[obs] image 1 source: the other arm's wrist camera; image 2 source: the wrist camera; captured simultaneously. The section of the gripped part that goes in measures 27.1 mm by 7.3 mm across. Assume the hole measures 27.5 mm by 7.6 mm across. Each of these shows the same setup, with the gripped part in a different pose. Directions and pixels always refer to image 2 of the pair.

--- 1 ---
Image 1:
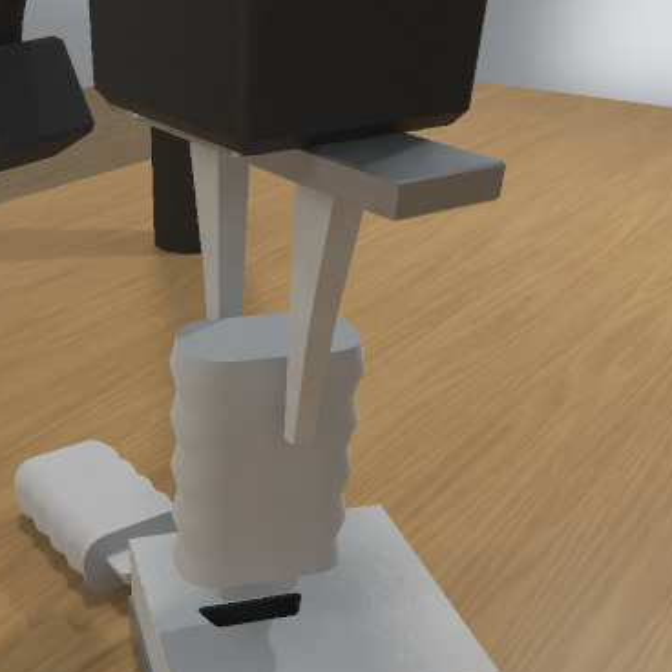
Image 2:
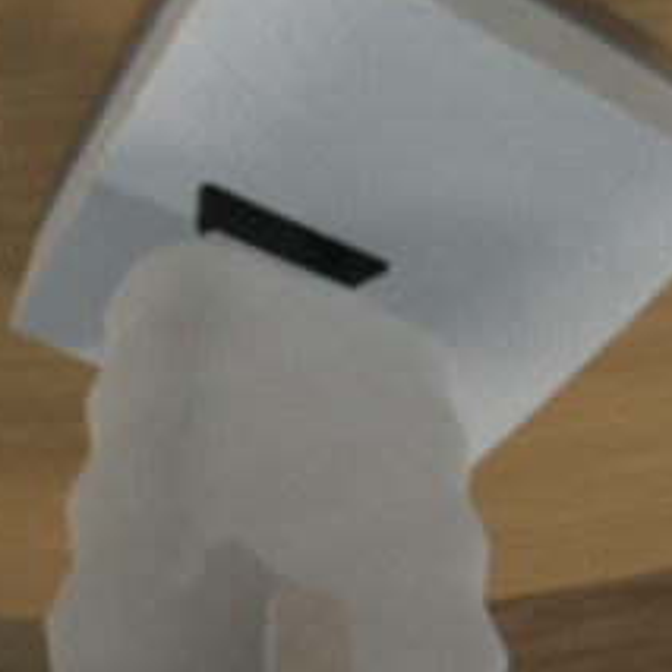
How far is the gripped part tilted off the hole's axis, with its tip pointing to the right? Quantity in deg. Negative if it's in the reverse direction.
-0.1
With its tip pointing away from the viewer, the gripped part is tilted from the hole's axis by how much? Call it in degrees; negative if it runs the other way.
-0.3
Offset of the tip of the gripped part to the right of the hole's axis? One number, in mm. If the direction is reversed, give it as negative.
0
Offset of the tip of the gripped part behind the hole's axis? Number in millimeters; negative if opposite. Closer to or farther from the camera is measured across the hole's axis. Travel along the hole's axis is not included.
0

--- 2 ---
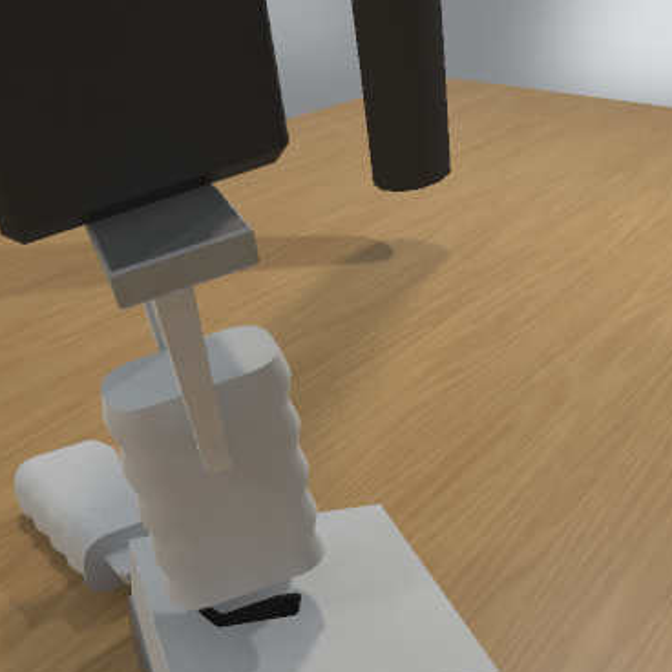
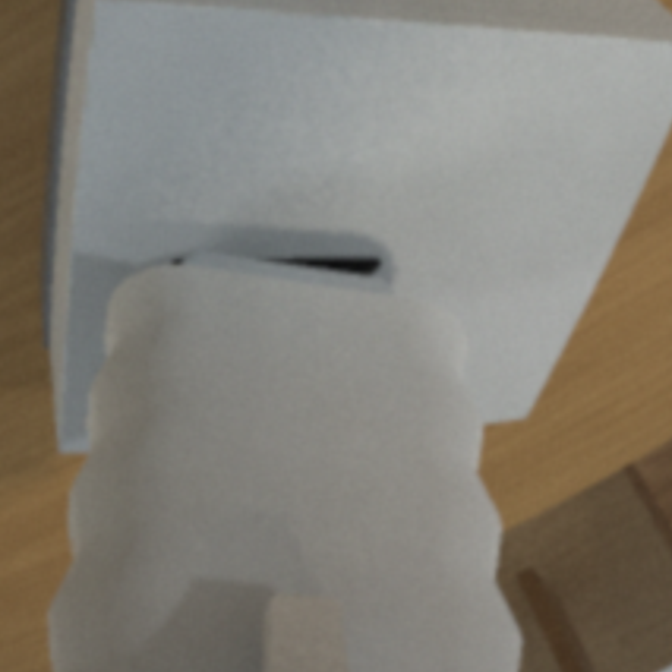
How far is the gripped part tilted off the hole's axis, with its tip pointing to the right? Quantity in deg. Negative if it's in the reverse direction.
+13.2
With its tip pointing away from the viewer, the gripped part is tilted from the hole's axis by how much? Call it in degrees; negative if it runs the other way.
+5.0
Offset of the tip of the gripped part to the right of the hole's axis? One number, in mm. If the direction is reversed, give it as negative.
+1
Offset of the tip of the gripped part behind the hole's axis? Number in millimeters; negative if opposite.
-2

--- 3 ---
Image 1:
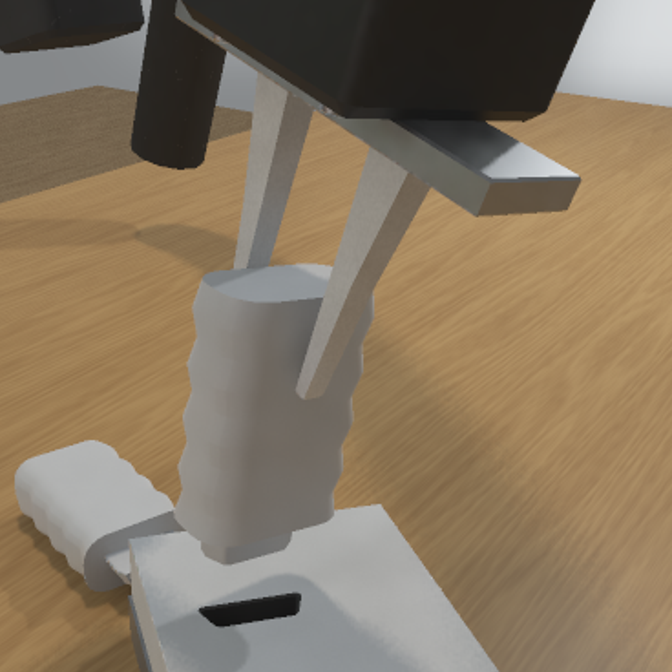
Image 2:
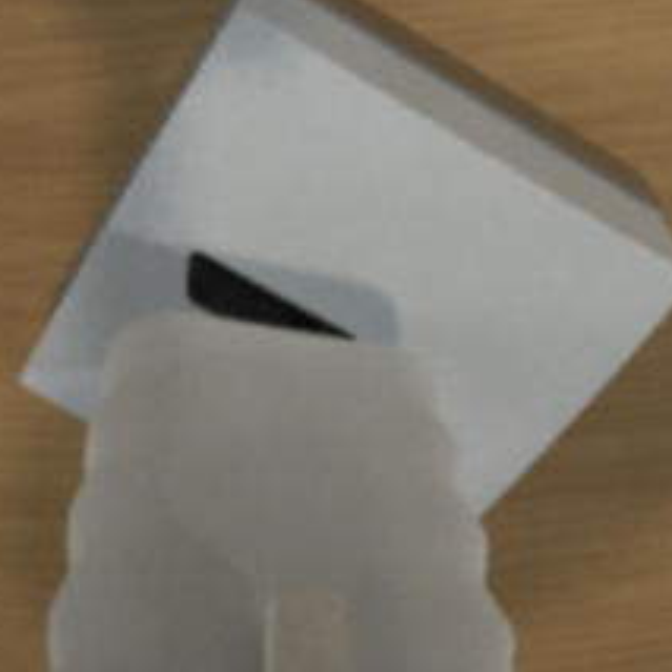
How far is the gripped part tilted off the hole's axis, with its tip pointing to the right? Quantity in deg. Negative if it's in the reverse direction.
-6.4
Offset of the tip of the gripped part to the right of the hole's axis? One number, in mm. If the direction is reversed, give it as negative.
+2
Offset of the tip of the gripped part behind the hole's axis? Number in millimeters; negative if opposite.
-5

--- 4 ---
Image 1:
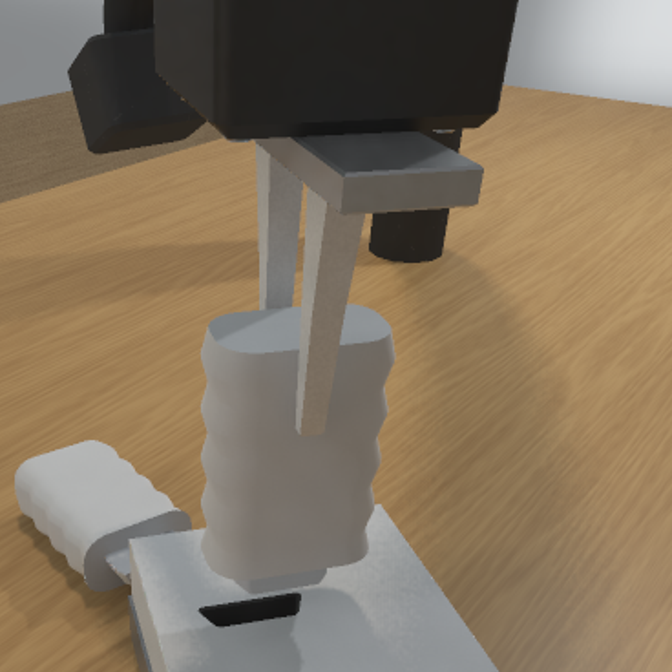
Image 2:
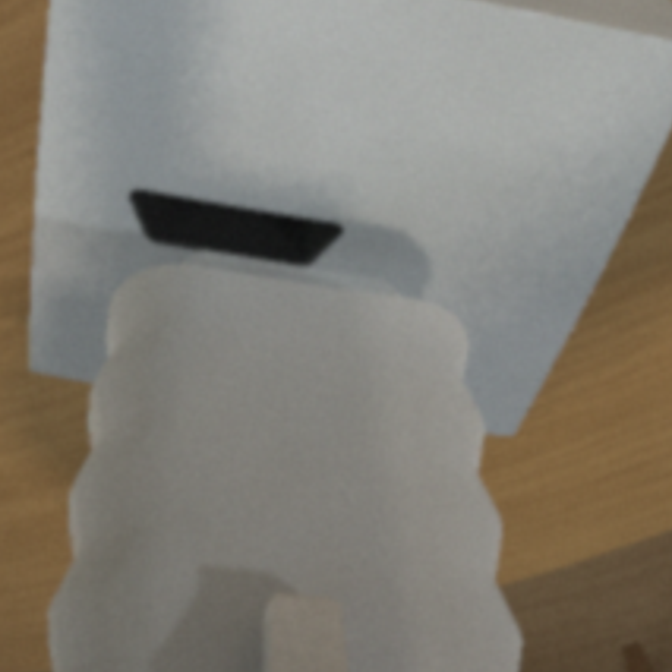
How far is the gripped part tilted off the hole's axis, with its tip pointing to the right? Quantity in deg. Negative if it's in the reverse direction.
+0.2
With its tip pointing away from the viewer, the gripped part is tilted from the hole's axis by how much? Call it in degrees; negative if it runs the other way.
0.0
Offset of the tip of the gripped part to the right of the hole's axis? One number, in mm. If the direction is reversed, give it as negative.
+7
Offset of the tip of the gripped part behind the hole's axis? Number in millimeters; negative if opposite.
+1

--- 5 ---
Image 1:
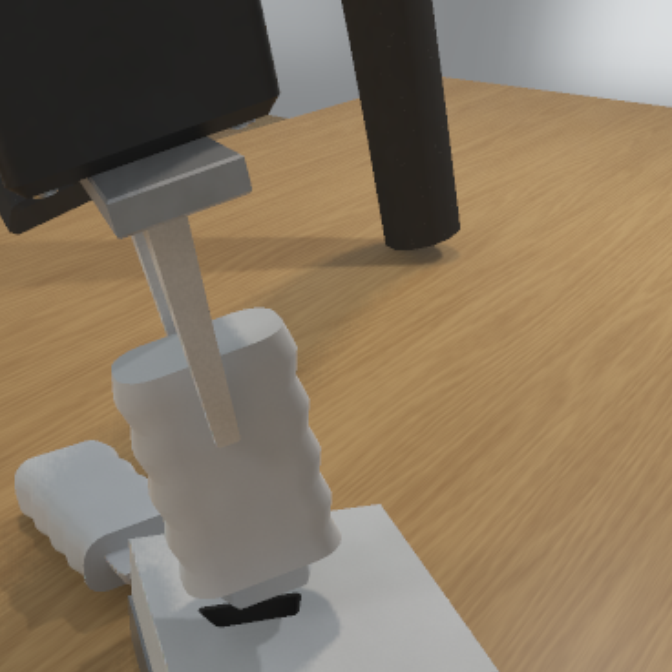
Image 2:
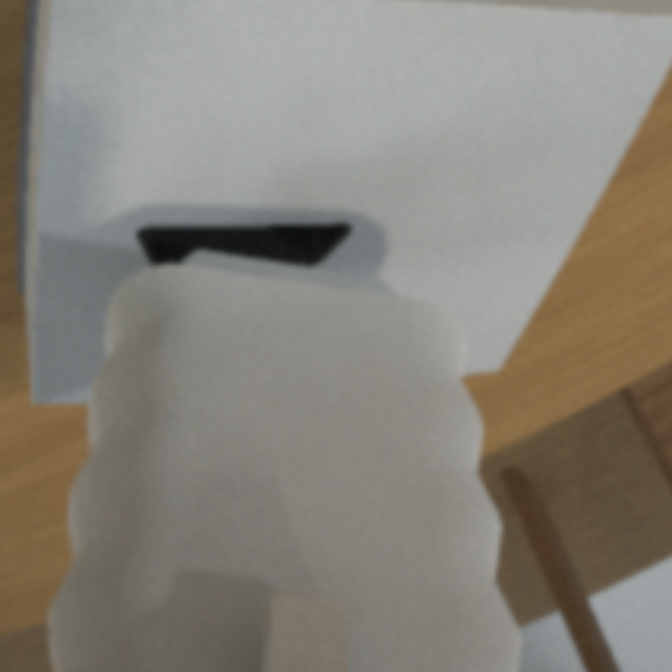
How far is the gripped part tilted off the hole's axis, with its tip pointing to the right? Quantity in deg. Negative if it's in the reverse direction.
+11.9
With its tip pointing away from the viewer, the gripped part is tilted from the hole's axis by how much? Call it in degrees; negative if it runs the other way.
+11.1
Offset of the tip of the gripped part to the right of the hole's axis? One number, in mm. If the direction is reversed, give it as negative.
+4
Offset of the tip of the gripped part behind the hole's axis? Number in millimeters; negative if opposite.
+2
